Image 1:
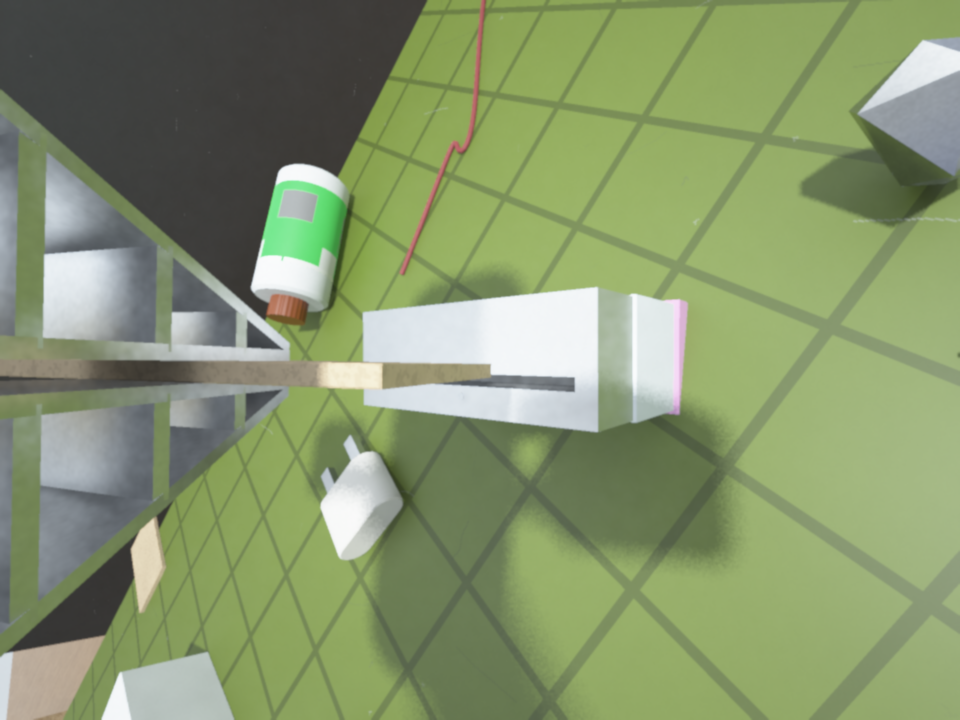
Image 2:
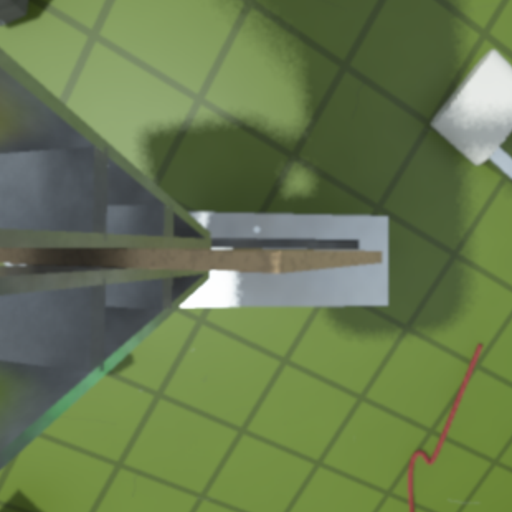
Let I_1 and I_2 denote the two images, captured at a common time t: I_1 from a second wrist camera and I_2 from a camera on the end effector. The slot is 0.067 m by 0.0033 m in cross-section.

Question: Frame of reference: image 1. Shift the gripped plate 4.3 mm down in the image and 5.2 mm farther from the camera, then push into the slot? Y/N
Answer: No. That move goes the wrong way. Tilt the gripped plate's tail end 23° farther from the camera, pivoting on its leading end. Shift the gripped plate 4.3 mm down in the image and 5.2 mm closer to the camera. Then push it straight in.
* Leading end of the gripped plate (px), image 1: (345, 367)
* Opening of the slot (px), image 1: (461, 379)
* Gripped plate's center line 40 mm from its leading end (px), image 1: (173, 369)
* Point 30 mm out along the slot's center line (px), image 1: (366, 386)
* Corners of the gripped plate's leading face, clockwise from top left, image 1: (226, 359), (490, 363), (490, 377), (226, 370)
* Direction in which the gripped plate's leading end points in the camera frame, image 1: [0.29, 0.01, 0.96]
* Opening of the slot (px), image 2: (256, 243)
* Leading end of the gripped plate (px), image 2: (254, 254)
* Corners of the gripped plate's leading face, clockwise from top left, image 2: (150, 247), (382, 250), (381, 263), (150, 257)
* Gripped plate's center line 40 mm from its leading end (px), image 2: (99, 256)
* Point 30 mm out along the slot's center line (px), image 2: (233, 238)
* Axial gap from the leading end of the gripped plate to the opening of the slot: 31.6 mm
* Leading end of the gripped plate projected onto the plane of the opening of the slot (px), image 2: (273, 255)
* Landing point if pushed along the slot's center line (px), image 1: (446, 364)
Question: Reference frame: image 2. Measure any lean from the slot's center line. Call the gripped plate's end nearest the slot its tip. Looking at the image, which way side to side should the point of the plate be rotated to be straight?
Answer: Left
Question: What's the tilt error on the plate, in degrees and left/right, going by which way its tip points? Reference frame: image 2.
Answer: 23° right
